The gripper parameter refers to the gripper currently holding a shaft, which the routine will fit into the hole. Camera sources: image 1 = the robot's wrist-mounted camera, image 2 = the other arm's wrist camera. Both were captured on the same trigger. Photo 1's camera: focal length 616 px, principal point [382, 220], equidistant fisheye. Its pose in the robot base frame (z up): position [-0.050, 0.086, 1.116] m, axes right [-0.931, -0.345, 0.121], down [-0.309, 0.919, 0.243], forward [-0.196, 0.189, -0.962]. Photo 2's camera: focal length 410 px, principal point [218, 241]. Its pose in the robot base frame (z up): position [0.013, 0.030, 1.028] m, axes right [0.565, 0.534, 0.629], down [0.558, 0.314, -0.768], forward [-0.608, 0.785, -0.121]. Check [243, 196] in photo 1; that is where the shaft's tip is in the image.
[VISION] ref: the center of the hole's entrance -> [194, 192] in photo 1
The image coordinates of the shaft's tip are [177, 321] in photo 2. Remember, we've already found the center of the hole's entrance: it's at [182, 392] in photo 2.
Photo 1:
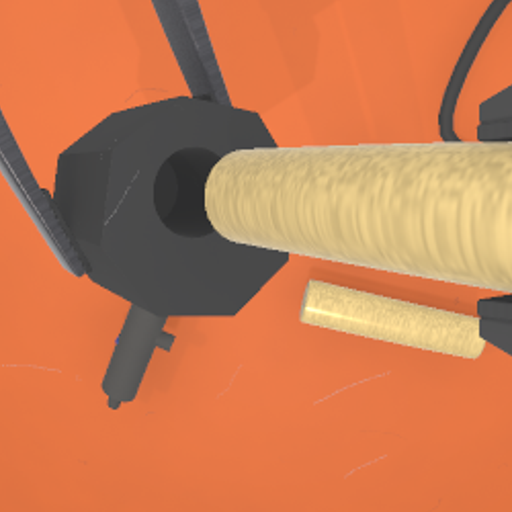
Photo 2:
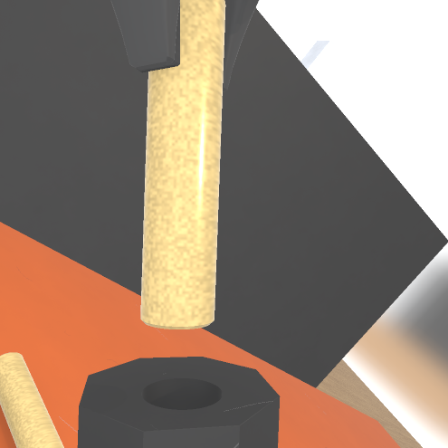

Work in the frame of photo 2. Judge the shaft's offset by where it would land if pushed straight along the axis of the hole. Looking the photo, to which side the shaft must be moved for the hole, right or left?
Right
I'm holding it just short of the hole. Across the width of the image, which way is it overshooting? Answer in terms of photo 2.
To the left.
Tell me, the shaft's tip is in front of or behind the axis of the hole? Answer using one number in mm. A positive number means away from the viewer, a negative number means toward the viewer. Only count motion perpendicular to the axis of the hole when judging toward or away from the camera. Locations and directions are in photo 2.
+1.3
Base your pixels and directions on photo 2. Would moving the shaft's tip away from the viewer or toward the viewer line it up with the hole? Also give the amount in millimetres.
Toward, 1.3 mm
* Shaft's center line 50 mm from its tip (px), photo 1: [426, 209]
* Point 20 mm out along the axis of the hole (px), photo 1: [238, 195]
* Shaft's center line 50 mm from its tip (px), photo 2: [184, 128]
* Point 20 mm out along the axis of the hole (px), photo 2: [185, 315]
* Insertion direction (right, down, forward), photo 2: [-0.04, 1.00, 0.02]
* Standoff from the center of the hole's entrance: 18.0 mm
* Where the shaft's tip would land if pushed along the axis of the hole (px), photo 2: [175, 390]
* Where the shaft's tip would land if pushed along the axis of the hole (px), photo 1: [203, 193]
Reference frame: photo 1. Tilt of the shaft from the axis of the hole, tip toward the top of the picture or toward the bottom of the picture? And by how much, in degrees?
0°
